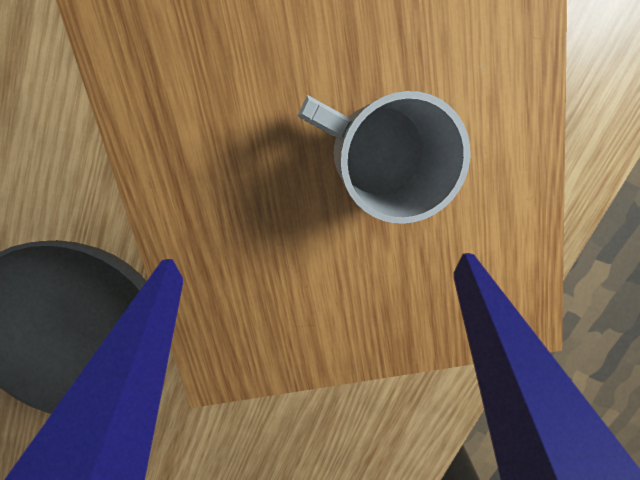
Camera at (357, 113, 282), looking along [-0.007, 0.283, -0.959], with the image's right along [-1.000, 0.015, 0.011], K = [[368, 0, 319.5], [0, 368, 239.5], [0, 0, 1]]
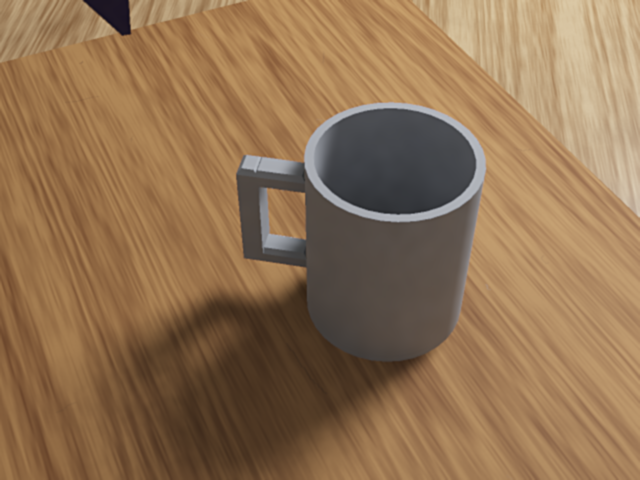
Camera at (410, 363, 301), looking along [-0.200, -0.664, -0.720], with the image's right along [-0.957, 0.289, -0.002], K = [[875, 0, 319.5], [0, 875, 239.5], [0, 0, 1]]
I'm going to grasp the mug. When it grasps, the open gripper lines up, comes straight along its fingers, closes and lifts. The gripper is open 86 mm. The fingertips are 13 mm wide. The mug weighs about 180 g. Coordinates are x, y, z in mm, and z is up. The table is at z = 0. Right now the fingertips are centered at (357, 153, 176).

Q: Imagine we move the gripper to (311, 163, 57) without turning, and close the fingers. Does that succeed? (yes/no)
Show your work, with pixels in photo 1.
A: Open fingertips: (321, 214) and (458, 211)
Their height above the table: 57 mm
Way in: clear.
The fingers overlap it by 9 mm from their tips.
They meet a corner or a slope.
That's too steep for friction to hold.
Answer: no
